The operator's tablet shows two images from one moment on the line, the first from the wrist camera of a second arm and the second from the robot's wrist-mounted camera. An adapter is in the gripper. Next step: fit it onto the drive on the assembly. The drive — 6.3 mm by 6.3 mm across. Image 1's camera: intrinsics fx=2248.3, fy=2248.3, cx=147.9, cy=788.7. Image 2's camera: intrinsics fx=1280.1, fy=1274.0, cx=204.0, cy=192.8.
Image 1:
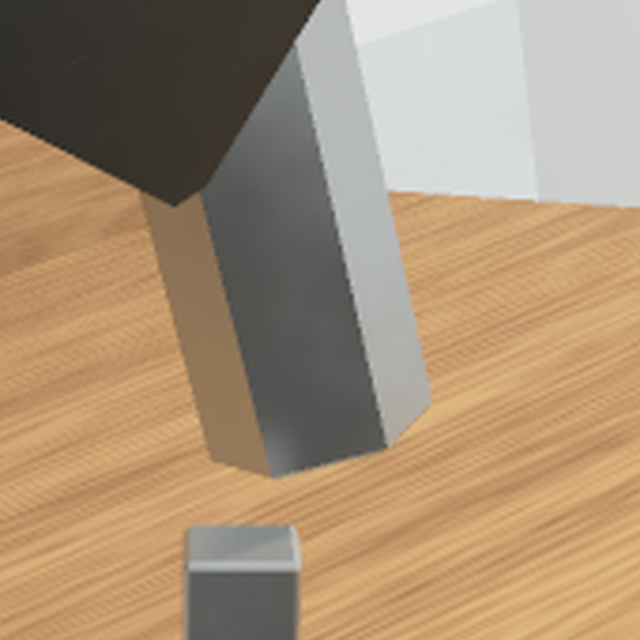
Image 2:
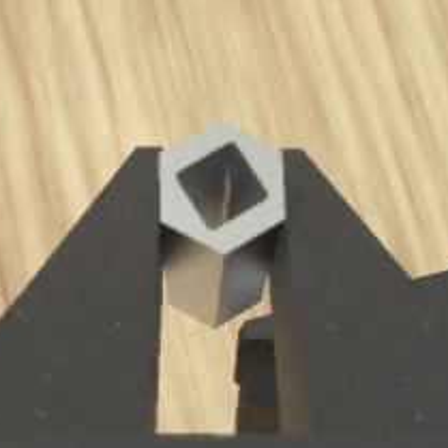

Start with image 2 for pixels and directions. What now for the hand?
Tilt the adapter's tail end 2.2° to the left and 14.5° away from the viewer, pivoting on its leading end. Roll it 32.0° clockwise, as seen from its tail end. Move the adapter 13.6 mm to the right and 3.5 mm toward the viewer. Then guide it straight on.
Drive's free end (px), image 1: (241, 542)
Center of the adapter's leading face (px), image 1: (321, 435)
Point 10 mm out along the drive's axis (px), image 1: (243, 361)
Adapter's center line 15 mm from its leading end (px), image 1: (262, 187)
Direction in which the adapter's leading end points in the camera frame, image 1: [0.26, 0.86, 0.44]
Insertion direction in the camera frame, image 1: [0.01, 0.89, 0.45]
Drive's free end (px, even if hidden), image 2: (317, 319)
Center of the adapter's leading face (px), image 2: (213, 277)
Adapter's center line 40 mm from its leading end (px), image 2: (221, 189)
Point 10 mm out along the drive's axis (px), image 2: (324, 284)
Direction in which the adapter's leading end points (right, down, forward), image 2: [-0.01, 0.27, 0.96]
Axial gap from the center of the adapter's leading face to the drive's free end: 1.8 mm
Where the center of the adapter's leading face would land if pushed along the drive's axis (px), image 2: (213, 283)
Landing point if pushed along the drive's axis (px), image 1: (321, 464)
